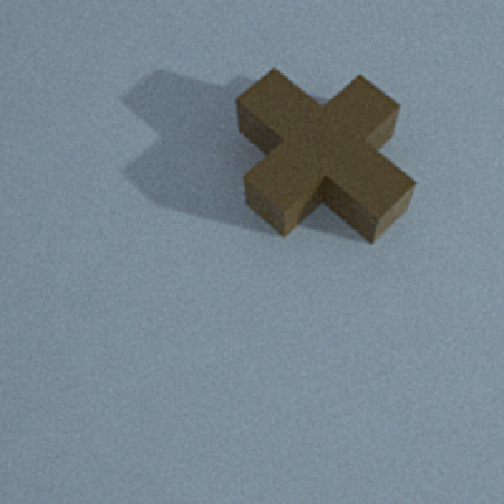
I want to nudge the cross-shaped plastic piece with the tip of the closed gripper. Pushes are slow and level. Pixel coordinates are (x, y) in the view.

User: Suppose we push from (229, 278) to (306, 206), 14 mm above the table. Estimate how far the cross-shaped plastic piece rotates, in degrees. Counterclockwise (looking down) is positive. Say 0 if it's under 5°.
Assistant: 7
